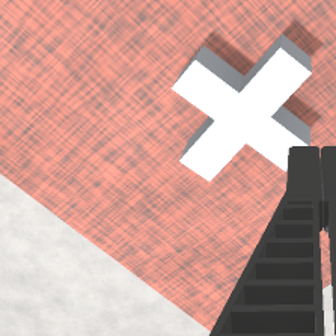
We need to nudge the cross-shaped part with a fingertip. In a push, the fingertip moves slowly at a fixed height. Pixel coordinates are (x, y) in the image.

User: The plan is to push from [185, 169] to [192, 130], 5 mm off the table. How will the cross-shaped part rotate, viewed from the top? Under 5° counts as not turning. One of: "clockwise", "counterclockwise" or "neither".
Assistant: clockwise
